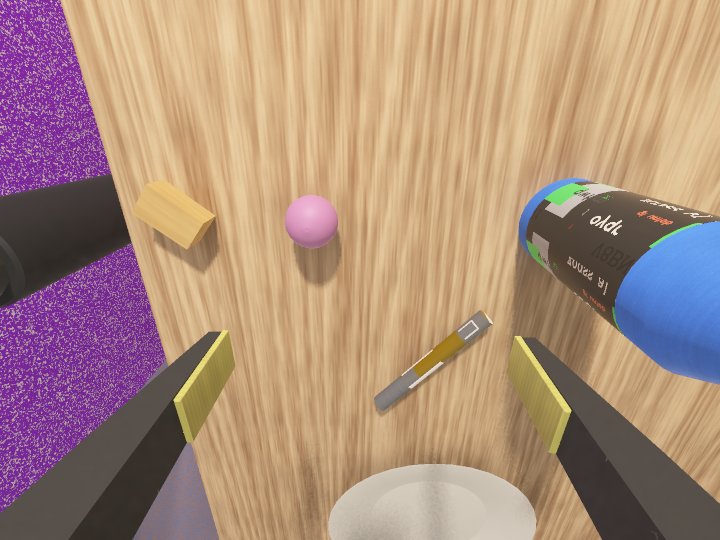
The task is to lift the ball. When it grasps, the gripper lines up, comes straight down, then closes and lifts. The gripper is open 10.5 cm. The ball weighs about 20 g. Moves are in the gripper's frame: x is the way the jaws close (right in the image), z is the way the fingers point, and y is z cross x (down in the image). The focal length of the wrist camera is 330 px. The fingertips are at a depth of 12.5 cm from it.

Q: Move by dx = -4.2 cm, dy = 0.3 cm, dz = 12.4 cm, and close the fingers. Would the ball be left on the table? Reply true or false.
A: true

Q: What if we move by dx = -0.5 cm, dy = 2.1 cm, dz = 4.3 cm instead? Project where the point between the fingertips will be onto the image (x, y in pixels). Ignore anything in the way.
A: [359, 331]

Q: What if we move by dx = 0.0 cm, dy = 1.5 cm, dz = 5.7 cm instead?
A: [369, 308]

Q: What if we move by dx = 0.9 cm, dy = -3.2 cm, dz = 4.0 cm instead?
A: [390, 238]

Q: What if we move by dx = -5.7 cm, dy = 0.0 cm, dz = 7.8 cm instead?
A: [276, 266]
